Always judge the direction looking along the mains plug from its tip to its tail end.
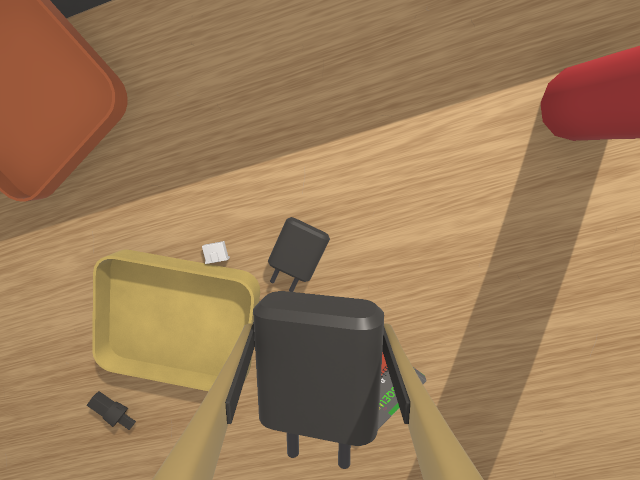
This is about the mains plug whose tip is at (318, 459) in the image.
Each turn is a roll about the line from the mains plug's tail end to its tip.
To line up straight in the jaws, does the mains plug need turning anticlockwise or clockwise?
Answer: clockwise
